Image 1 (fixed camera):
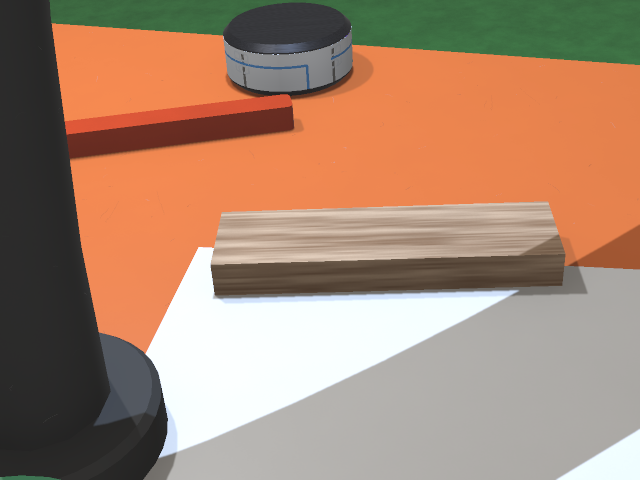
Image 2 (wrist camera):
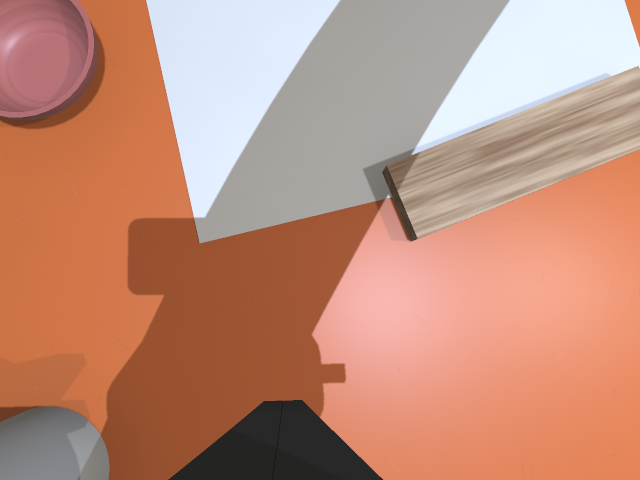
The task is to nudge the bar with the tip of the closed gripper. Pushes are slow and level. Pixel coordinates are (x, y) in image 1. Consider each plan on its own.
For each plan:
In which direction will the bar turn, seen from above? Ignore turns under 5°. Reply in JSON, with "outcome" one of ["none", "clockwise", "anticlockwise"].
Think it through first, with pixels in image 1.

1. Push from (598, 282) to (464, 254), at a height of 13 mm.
Center of mass: (385, 247)
Looking along the push, its line passes 1 mm right of the center of mass.
The fingertip meets that side 67° from head-on, so it slides along it, and the force ends up right of the center of mass.
That turns it counterclockwise.
Answer: {"outcome": "anticlockwise"}

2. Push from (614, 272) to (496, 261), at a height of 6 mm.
Center of mass: (385, 247)
The line of the push goes through the center of mass.
That leaves almost no lever to turn it.
Answer: {"outcome": "none"}
